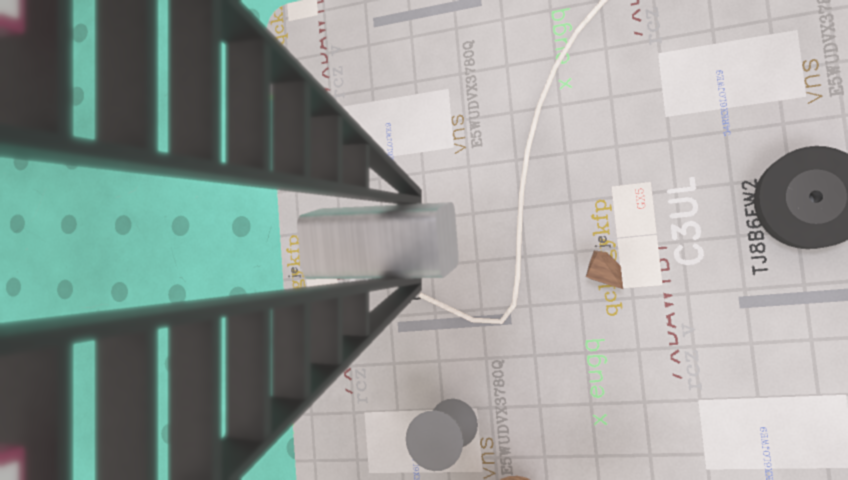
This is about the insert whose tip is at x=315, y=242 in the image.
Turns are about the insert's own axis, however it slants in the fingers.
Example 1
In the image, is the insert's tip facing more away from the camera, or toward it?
away
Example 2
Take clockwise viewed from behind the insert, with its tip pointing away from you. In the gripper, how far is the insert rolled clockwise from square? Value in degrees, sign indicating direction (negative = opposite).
-11
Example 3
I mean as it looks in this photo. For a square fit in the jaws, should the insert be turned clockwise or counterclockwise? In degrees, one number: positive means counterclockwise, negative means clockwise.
-11
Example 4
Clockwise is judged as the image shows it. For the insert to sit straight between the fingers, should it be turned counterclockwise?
no
